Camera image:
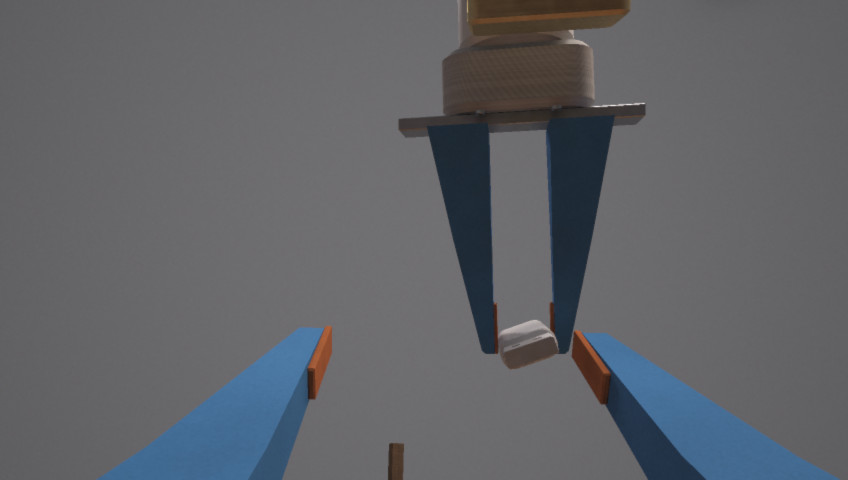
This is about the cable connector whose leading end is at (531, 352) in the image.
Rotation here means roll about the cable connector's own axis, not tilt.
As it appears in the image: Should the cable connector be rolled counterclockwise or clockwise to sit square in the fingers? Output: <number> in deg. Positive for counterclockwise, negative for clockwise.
-19
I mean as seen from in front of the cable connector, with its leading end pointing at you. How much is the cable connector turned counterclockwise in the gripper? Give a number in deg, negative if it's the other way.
+19
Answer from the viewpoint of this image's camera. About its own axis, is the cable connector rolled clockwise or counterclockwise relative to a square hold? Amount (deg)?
counterclockwise, 19°
